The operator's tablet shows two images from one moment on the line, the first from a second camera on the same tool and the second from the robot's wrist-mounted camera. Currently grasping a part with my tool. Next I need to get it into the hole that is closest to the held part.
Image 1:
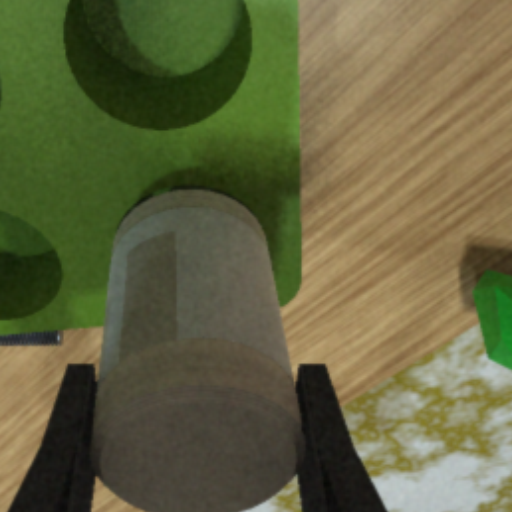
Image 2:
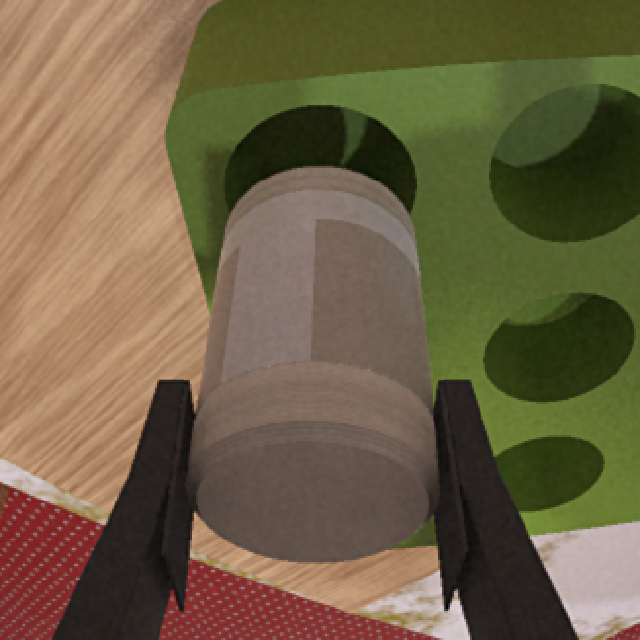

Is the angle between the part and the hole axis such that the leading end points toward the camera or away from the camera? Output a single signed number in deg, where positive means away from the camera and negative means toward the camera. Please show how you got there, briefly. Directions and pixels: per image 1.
If it were straight, the part would be seen about 38° from end-on
It's seen about 37° from end-on
Its tail end leans 38 - 37 = 1° toward the camera, so its leading end points away from the camera
Answer: 1
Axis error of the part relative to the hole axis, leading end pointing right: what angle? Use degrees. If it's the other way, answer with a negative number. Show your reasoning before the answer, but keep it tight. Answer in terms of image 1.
Leading end at (189, 251)
50 mm back along its center line: (195, 399)
If it were straight, that would be at (188, 403)
The difference has a component of 6.9 px right
At about 4.97 px/mm, that's 6.9 / 4.97 = 1.4 mm
Its tail end leans asin(1.4 / 50) = 2° that way, so its leading end points left
Answer: -2
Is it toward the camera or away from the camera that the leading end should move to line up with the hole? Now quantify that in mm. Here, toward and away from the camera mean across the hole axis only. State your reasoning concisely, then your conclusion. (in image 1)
Image 1: leading end at (189, 251), hole at (189, 248)
Image 2: leading end at (320, 239), hole at (320, 190)
Let g be the gap along the axis, d the offset away from image 1's camera, and s the offset to the right in image 1
s ≈ 0.1 mm
In image 1 it looks 0.6 mm out along the axis: 0.61 g + 0.79 d = 0.6
In image 2 it looks 10.4 mm out along the axis: 0.56 g - 0.83 d - 0.03 s = 10.4
Solving: g = 9.2 mm, d = -6.3 mm
Answer: away, 6.3 mm
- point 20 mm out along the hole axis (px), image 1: (189, 297)
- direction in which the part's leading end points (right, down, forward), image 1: [-0.03, -0.63, 0.77]
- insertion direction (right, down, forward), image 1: [0.00, -0.65, 0.76]
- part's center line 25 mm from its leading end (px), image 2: (317, 323)
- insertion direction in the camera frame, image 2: [0.00, -0.65, 0.76]
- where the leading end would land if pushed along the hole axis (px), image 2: (319, 213)
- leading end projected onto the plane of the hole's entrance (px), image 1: (189, 230)
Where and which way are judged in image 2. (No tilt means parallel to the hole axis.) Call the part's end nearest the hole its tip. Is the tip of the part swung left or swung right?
It's swung right.
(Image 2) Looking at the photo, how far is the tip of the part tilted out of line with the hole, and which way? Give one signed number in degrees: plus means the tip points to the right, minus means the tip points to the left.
2°
